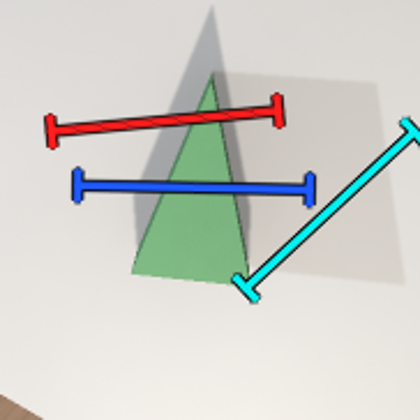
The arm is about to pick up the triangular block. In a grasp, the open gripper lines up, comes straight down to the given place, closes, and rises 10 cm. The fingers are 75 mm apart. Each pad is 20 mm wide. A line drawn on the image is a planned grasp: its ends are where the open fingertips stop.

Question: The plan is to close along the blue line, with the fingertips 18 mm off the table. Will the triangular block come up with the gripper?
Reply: Yes.
